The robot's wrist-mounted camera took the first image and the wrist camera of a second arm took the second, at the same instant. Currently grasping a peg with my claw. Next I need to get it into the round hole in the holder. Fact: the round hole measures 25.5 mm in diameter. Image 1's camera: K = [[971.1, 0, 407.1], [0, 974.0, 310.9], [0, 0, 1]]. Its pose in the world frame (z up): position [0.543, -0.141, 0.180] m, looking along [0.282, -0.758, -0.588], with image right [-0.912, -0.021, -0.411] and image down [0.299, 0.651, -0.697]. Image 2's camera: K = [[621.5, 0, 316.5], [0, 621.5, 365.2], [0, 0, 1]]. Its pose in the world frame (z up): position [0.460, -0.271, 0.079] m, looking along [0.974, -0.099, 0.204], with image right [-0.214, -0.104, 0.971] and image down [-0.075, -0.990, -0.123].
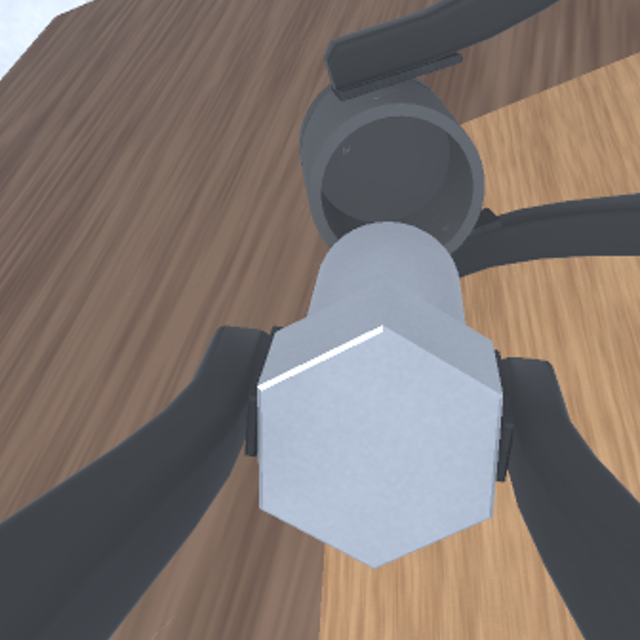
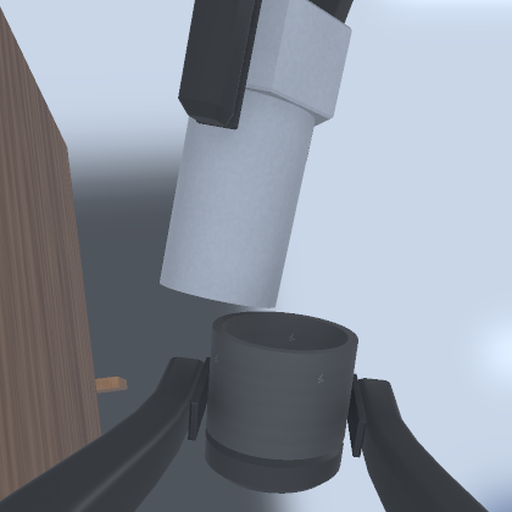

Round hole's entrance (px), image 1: [397, 192]
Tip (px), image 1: [388, 291]
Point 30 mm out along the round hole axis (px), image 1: [429, 261]
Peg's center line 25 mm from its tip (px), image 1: [384, 351]
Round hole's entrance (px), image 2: [286, 330]
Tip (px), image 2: [218, 294]
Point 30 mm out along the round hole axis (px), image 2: [302, 176]
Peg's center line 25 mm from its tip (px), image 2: [242, 172]
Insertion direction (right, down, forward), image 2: [-0.12, 0.94, 0.32]
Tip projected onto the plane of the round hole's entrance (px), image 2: [217, 315]
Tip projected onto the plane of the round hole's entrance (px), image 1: [384, 280]

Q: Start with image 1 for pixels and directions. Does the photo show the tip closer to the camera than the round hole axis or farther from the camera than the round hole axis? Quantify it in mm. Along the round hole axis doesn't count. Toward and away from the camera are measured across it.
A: 14 mm farther

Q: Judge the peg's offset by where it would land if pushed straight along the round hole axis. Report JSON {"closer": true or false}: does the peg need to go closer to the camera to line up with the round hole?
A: {"closer": true}

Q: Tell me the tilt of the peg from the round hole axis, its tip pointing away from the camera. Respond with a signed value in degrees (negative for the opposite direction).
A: 7

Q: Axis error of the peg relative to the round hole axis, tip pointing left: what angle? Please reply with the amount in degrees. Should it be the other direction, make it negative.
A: -7
